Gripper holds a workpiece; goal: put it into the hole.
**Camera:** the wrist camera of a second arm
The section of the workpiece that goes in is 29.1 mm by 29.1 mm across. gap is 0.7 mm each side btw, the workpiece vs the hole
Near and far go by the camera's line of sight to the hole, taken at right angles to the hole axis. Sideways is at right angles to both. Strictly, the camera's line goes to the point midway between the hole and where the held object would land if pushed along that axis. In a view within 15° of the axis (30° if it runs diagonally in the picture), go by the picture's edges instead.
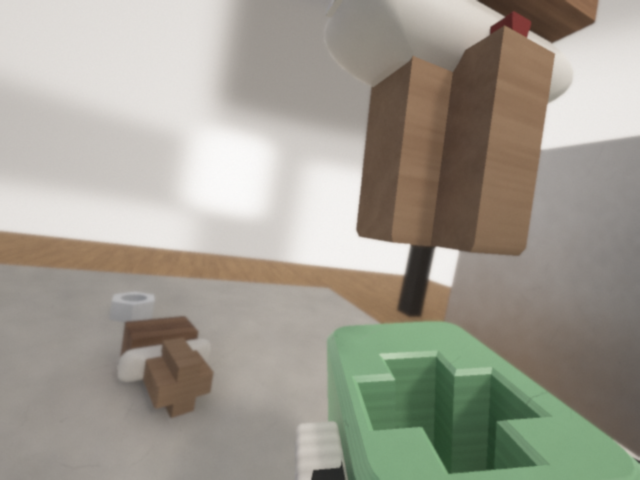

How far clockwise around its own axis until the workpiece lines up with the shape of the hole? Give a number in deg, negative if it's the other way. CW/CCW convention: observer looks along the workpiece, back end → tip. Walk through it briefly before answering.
Across its tip, its midline runs from (374, 240) to (478, 248)
Matched to the hole, that would run from (365, 238) to (494, 250)
So it's rolled about 18° counterclockwise
Final answer: 18
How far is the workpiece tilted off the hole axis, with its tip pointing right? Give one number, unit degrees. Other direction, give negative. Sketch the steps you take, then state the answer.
Tip at (431, 244)
30 mm back along its center line: (450, 93)
If it were straight, that would be at (434, 89)
The difference has a component of 16.0 px right
At about 5.69 px/mm, that's 16.0 / 5.69 = 2.8 mm
Its back end leans asin(2.8 / 30) = 5° that way, so its tip points left
Final answer: -5
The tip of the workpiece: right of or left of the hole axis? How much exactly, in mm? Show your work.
Tip at (431, 244), hole at (440, 393)
Gap along the axis ≈ 29.0 mm
Pushed straight in, it lands at (427, 378)
Its miss has a component of 13.2 px left
Scale that way ≈ 5.34 px/mm
Offset = 13.2 / 5.34 = 2.5 mm
Final answer: 2.5 mm left
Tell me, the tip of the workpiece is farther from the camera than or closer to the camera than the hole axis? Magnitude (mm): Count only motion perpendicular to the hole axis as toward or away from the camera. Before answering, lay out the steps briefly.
Tip at (431, 244), hole at (440, 393)
Gap along the axis ≈ 29.0 mm
Pushed straight in, it lands at (427, 378)
Its miss has a component of 13.1 px farther from the camera
Scale that way ≈ 2.84 px/mm
Offset = 13.1 / 2.84 = 4.6 mm
Final answer: 4.6 mm farther
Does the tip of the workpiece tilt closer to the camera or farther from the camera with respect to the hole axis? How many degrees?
5° closer
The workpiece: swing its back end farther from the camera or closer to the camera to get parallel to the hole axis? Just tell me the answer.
closer
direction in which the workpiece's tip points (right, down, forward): [-0.10, 0.99, 0.06]
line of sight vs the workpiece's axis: 88°
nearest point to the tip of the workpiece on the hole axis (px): (444, 248)
